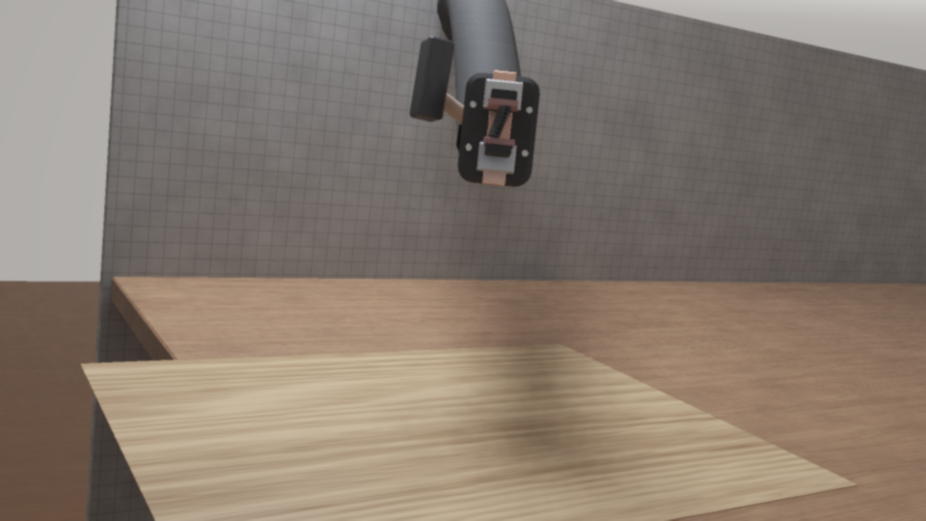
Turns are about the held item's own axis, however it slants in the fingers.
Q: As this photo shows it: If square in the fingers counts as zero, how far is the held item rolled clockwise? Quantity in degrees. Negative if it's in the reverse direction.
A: +16.1
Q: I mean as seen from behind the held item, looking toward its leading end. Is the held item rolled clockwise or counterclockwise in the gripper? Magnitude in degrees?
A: Counterclockwise, 16.1 deg
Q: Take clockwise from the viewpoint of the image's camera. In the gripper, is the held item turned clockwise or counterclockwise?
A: Clockwise
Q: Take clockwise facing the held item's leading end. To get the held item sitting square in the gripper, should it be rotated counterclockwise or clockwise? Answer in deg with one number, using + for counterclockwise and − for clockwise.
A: +16.1
